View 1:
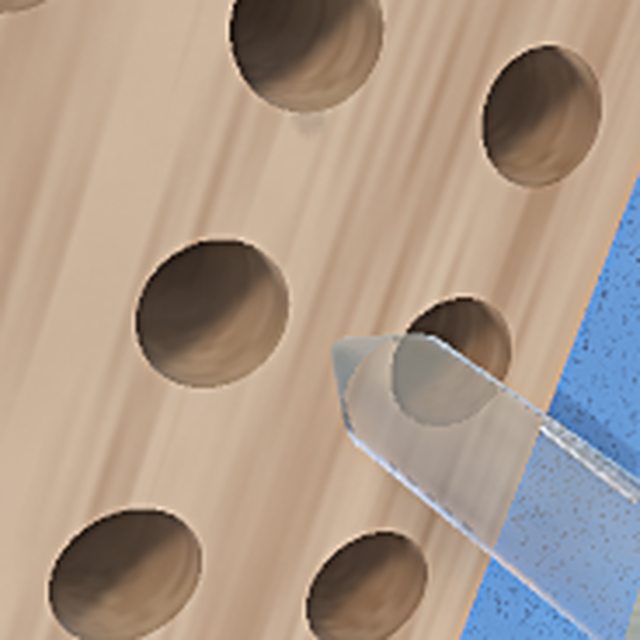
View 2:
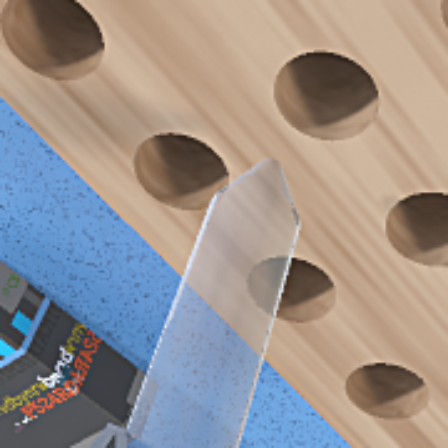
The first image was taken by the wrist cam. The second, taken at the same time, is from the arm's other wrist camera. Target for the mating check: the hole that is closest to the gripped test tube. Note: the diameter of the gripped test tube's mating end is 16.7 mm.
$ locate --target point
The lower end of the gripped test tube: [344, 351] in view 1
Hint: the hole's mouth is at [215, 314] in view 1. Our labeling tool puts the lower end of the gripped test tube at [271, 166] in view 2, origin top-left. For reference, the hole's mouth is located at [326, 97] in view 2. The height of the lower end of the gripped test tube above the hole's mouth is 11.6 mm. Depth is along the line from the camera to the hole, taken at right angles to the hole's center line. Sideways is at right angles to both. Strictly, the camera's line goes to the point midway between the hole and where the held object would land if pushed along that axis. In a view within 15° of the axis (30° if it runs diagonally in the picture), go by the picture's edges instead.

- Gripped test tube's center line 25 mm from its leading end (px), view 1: [446, 429]
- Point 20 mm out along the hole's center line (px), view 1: [288, 374]
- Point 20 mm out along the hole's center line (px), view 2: [307, 163]
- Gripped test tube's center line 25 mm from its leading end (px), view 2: [241, 257]
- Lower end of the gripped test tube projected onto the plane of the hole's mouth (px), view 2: [283, 129]
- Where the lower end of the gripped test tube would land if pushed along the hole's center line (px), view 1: [301, 318]

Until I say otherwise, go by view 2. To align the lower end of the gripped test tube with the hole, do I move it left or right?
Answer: Right

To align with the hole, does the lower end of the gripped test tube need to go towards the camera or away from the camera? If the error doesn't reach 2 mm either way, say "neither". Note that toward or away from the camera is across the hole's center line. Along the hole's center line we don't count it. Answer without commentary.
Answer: Towards

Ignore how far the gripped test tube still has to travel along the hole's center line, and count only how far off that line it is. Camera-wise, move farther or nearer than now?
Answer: Nearer
